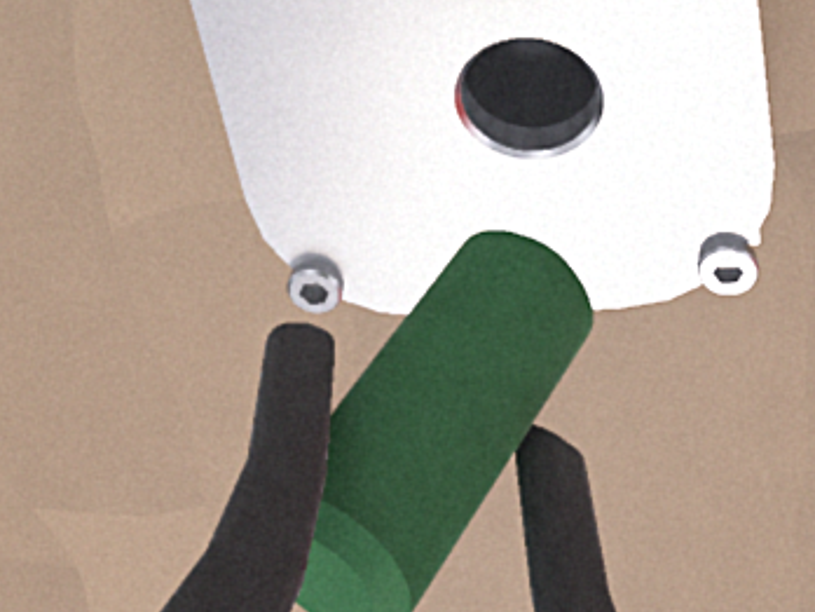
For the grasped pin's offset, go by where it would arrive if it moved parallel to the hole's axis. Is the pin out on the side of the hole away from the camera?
Yes
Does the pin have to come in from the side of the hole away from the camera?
Yes
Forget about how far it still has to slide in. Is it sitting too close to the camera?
No
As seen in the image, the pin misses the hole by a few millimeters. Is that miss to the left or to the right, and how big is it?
To the right, 1.4 mm
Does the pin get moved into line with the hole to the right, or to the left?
left
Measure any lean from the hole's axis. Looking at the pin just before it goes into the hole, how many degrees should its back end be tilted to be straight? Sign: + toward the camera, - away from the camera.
+4.6°
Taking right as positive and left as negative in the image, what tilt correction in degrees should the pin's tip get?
-23.4°
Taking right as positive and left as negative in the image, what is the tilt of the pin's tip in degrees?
23.4°
